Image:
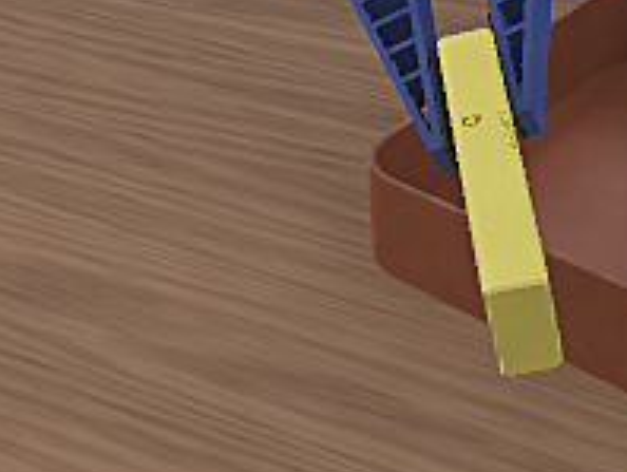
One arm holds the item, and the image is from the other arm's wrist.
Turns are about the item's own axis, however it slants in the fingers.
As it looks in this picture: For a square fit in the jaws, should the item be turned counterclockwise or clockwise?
counterclockwise

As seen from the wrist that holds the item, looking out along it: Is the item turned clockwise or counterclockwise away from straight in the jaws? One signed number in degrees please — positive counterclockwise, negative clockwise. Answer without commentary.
16

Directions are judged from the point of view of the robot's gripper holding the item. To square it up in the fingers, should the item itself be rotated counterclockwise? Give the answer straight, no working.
no

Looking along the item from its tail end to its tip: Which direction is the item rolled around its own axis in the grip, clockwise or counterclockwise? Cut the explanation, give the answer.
counterclockwise
